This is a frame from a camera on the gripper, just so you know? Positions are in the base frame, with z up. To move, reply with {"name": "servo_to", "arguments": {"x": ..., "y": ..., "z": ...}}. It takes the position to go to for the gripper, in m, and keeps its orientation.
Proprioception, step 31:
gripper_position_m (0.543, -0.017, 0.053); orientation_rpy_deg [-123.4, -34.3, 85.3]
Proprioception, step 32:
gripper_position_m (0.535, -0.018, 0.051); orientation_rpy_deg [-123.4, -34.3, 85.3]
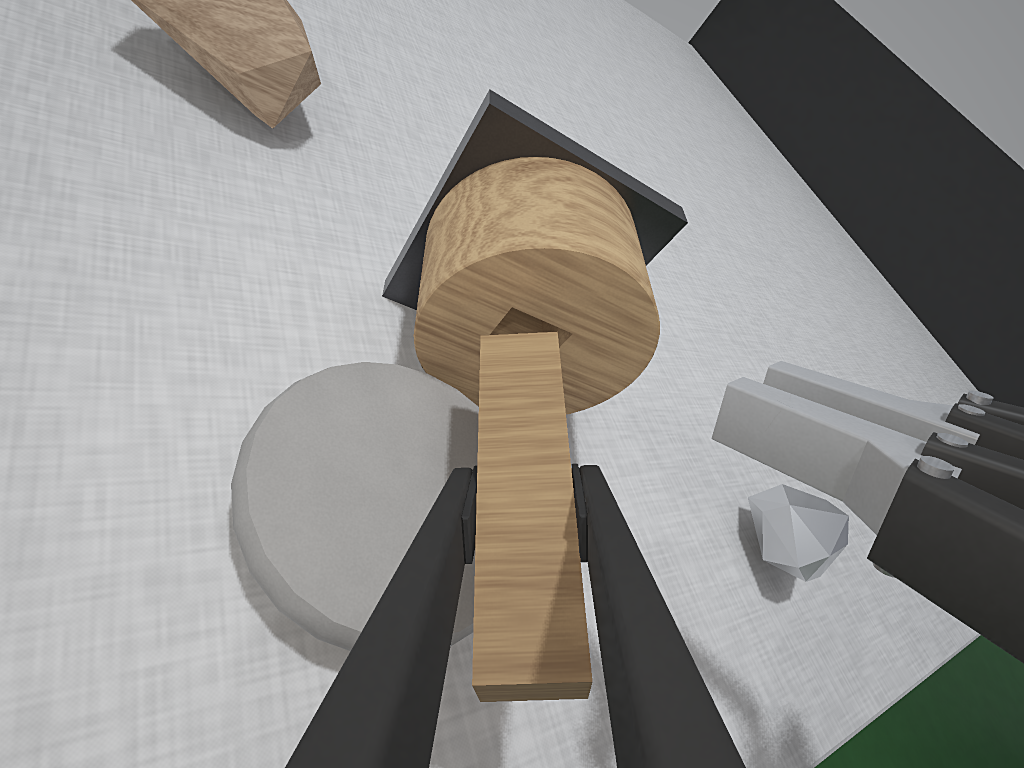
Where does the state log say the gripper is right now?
(0.535, -0.018, 0.051)
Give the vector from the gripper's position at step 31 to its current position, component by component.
(-0.008, -0.001, -0.002)
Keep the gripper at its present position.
{"name": "servo_to", "arguments": {"x": 0.535, "y": -0.018, "z": 0.051}}
